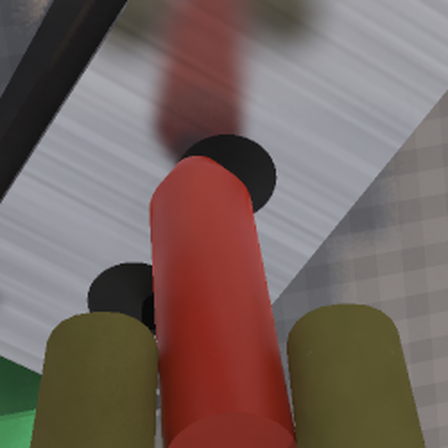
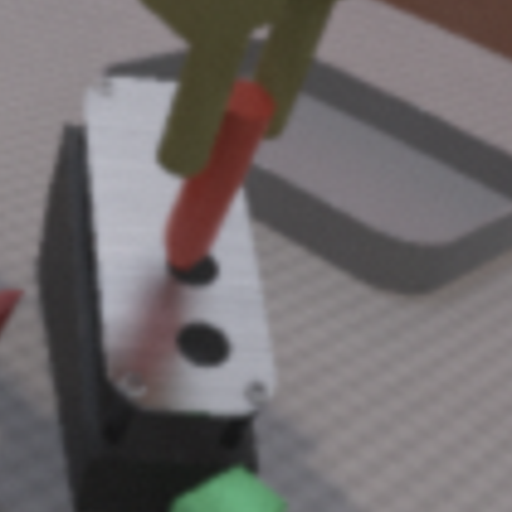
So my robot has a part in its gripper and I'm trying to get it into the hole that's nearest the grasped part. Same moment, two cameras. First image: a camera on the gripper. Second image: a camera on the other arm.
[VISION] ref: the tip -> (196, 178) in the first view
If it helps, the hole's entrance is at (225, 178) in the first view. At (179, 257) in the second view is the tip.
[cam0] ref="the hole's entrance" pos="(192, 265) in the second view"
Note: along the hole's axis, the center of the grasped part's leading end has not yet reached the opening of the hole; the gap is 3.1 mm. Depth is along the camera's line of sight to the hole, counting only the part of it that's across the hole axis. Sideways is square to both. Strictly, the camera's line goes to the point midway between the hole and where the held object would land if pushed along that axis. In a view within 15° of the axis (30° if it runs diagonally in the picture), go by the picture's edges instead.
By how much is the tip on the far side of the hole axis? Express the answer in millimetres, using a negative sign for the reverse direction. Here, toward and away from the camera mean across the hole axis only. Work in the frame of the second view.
-2.0
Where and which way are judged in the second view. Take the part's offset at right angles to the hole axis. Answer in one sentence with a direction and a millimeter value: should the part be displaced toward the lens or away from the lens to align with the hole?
It should be displaced 2.0 mm away from the lens.
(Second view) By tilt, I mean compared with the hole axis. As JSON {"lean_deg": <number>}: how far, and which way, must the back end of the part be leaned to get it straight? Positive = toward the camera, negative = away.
{"lean_deg": 3}
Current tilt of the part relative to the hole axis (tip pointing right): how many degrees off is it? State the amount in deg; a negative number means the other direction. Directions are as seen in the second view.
-1
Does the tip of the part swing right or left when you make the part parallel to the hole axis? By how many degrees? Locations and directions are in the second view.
Right, 1 degree
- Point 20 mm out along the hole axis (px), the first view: (231, 266)
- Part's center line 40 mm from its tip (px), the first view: (221, 381)
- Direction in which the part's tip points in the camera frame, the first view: [-0.05, -0.52, 0.85]
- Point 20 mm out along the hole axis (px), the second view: (214, 211)
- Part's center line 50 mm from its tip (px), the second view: (244, 104)
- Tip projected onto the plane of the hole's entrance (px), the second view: (176, 265)
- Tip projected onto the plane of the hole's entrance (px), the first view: (196, 166)
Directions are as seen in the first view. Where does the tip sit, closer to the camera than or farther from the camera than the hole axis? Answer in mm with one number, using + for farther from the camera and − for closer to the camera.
-2.1
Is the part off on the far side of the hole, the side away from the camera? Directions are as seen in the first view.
No
